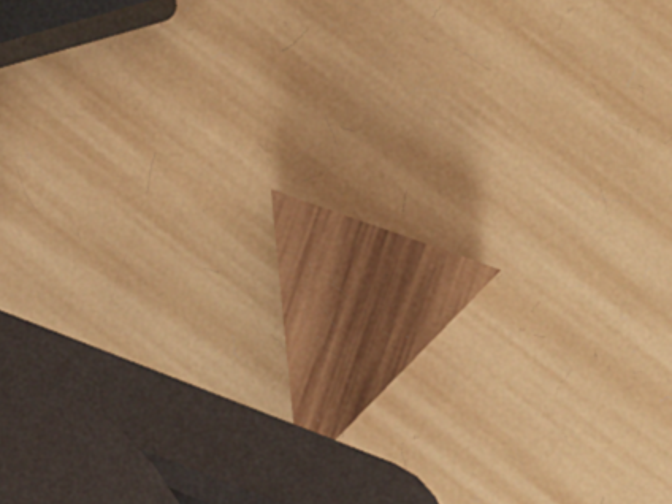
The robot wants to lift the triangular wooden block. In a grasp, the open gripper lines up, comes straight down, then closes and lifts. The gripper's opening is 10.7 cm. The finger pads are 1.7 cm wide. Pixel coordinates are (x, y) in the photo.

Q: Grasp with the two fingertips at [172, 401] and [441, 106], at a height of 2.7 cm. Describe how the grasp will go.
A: The fingers miss it, and close on air.
